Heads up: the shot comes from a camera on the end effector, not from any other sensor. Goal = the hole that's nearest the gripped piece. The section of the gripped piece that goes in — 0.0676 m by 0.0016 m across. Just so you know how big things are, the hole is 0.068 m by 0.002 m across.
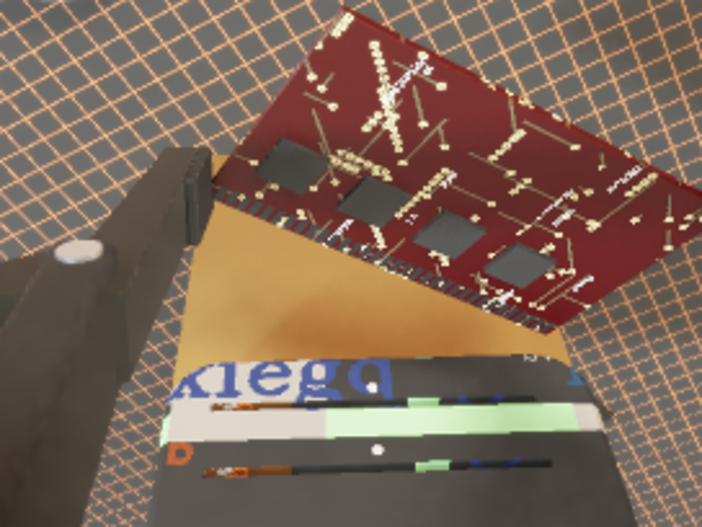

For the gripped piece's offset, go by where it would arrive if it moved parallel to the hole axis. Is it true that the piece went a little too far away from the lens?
Yes
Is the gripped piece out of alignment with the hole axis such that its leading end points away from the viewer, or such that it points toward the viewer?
Away
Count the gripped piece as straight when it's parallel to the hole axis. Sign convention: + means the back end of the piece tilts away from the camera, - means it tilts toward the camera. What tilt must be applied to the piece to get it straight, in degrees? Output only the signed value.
+10
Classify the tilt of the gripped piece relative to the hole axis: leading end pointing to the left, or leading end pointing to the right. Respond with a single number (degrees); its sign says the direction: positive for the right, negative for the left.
-32
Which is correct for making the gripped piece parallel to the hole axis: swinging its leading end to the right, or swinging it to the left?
Right
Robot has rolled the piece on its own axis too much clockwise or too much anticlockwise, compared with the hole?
clockwise
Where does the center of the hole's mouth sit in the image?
(379, 467)
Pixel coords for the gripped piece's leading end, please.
(387, 267)
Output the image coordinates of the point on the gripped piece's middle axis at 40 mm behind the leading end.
(546, 125)
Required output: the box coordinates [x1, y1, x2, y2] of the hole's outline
[207, 458, 549, 477]
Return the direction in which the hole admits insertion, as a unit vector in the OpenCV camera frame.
[0.00, 0.83, 0.56]
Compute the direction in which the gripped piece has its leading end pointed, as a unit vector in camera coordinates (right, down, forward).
[-0.51, 0.59, 0.63]
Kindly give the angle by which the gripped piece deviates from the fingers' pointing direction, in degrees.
64°
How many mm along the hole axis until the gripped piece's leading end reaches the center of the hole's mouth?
48 mm
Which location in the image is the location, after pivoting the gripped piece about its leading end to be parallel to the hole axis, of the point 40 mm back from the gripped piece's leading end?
(396, 57)
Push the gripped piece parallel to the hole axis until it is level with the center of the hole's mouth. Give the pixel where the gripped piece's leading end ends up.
(380, 446)
